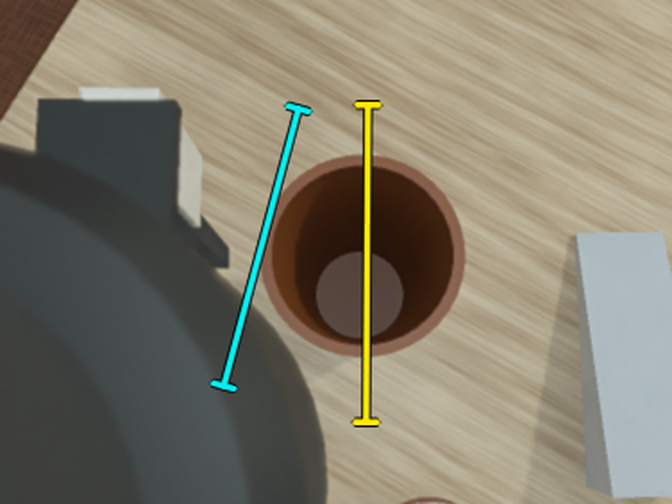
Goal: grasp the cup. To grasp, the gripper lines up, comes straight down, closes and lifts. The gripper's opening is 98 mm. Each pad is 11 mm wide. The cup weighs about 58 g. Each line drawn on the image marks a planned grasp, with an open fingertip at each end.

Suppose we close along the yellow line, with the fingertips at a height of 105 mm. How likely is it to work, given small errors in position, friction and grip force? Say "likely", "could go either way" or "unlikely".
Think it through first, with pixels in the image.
Open fingertips: [366, 422] and [367, 105]
Way in: clear.
The fingers overlap it by 2 mm from their tips.
Width at the pads: 61 mm
Once gripped, the pads press on it head-on.
Weight: about 58 g
Center of mass: [360, 278], 5 mm horizontally from the middle of where it's gripped
The pads can hold that.
Answer: likely
